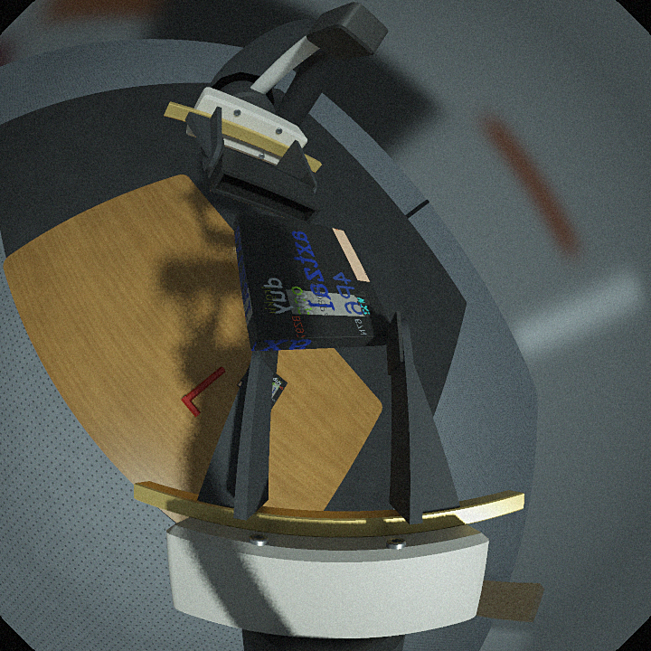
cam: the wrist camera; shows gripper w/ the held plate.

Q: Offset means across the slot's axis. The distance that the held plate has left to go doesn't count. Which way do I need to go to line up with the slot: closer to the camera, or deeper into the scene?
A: Closer to the camera.

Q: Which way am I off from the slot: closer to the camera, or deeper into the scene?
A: Deeper into the scene.

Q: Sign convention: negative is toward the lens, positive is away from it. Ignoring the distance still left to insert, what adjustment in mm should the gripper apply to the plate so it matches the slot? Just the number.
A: -1.4

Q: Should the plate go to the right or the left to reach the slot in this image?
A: The left

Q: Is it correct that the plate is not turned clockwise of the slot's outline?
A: Yes

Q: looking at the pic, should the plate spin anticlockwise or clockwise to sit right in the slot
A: clockwise

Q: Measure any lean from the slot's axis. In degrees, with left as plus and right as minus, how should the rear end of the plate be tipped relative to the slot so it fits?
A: +2°

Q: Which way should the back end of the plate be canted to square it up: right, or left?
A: It should be canted left.

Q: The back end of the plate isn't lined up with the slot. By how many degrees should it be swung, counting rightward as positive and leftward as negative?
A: -2°

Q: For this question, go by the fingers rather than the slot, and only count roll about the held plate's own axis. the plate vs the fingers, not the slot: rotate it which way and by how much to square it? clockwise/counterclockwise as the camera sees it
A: counterclockwise, 29°

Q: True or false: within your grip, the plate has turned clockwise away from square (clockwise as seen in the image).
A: True
